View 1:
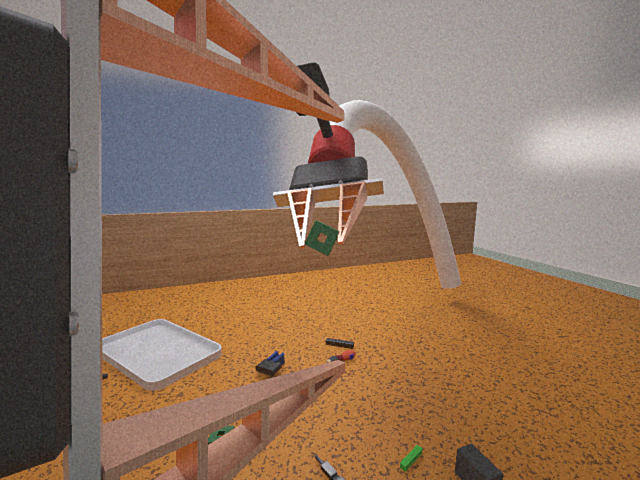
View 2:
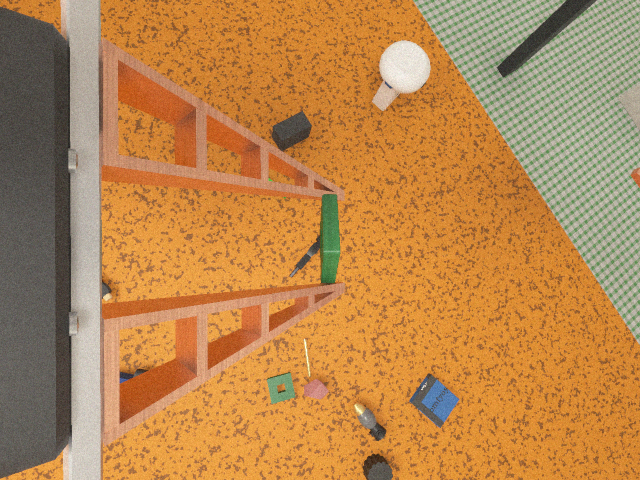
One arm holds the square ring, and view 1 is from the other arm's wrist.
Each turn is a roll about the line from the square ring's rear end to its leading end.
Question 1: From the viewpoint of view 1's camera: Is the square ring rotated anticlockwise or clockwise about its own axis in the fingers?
clockwise
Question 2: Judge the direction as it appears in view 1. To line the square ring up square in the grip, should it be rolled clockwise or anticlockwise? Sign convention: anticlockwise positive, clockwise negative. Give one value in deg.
31.6
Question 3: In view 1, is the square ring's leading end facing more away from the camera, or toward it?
toward
